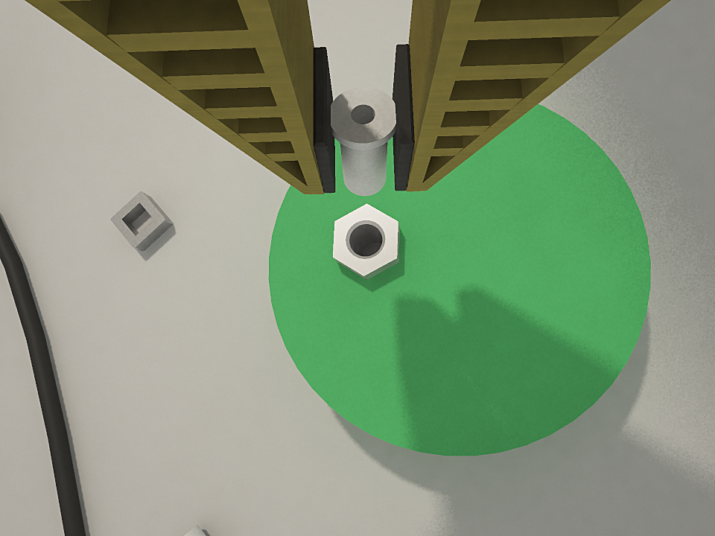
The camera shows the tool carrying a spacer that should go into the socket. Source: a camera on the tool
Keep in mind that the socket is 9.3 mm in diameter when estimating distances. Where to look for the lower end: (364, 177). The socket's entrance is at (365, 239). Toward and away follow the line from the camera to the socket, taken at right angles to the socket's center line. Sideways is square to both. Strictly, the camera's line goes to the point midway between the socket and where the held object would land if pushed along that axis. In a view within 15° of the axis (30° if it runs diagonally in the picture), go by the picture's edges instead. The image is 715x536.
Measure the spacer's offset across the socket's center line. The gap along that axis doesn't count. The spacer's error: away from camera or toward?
Away from the camera.
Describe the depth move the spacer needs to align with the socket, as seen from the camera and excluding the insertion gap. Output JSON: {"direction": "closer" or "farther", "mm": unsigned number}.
{"direction": "closer", "mm": 2}
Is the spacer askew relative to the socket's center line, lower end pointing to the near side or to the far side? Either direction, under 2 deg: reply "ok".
Near side
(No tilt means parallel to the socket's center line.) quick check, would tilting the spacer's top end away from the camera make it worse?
yes
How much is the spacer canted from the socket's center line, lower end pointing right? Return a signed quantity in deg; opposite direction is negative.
-10.8
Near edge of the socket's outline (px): (372, 254)
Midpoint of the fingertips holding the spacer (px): (364, 150)
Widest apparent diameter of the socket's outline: 34 px
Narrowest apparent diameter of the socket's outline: 32 px
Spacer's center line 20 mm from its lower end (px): (363, 115)
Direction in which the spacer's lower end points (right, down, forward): [0.03, 0.37, 0.93]
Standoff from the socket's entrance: 36 mm
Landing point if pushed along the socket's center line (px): (382, 223)
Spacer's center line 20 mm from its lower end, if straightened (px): (349, 136)
